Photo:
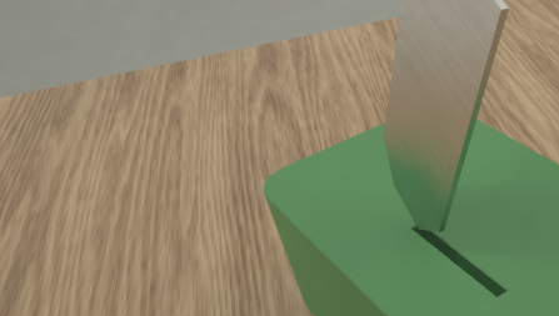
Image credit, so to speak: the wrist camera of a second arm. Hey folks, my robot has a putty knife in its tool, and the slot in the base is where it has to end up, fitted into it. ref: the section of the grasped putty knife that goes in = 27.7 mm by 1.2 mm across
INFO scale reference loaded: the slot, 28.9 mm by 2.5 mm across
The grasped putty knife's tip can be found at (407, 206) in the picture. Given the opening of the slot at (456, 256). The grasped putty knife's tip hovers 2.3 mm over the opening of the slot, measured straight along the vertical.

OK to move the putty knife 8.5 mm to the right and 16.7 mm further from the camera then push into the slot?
No. That move goes the wrong way. Swing the putty knife's rear end 15° to the left and 15° further from the camera, pivoting on its lower end. Twist it 9° anticlockwise, as seen from its rear end. Move the putty knife 8.5 mm to the right and 16.7 mm nearer to the camera. Then guide it straight in.

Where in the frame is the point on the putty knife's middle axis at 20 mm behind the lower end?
(421, 139)

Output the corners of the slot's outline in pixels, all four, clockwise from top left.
(411, 227), (421, 222), (507, 289), (497, 296)

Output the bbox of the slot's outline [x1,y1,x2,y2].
[411, 222, 507, 296]

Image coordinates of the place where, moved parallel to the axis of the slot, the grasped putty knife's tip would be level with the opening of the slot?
(408, 215)

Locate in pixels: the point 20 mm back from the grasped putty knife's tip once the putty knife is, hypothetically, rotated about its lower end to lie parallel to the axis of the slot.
(392, 124)
